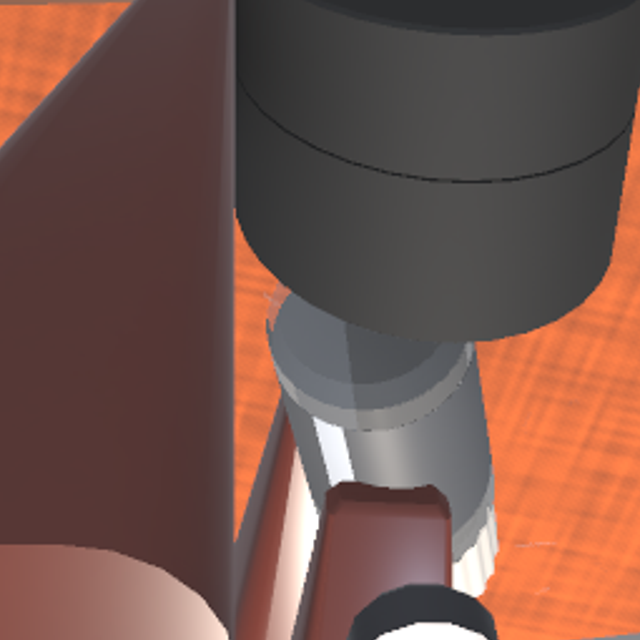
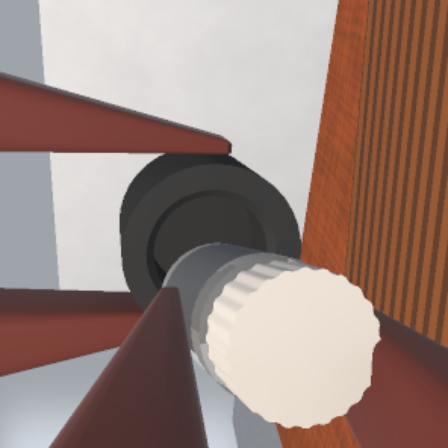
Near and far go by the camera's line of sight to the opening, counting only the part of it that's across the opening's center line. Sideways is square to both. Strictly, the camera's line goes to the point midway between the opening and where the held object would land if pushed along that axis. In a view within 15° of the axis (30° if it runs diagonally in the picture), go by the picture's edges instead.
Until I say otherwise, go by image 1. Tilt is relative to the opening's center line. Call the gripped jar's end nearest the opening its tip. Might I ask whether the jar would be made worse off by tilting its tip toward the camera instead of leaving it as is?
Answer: Yes
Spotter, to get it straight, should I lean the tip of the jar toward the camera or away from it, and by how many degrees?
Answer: Away from the camera, 9°
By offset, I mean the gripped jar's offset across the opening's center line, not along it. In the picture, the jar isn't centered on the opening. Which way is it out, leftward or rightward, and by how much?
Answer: Leftward, 5.9 mm
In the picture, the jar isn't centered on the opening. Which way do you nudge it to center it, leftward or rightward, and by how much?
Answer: Rightward, 5.9 mm
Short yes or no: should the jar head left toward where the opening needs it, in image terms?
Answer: No
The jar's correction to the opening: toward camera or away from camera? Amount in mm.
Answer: Away from camera, 2.8 mm.
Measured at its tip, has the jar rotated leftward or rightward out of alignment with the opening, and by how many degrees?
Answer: Leftward, 10°
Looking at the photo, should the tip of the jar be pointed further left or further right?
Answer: It should be pointed further right.
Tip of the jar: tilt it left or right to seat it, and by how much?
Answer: Right by 10°
